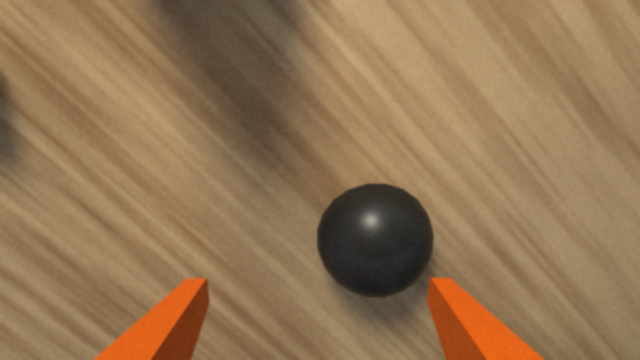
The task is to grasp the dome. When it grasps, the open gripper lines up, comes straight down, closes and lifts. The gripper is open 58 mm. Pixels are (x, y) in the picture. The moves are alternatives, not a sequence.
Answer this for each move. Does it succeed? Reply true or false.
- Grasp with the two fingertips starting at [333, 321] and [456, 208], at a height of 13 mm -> false
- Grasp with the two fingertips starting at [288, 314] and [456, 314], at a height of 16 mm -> false
